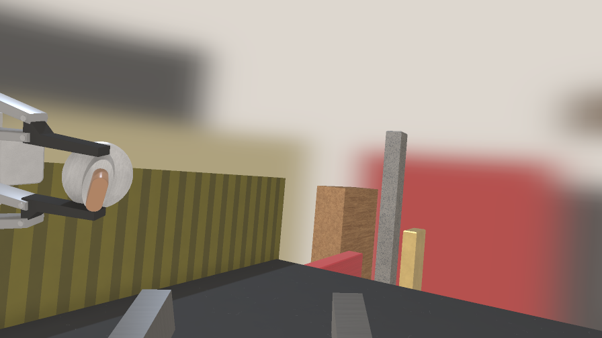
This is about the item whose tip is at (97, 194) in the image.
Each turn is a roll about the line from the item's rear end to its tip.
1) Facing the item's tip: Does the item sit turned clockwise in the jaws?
yes
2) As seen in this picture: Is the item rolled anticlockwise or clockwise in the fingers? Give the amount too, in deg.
clockwise, 11 deg
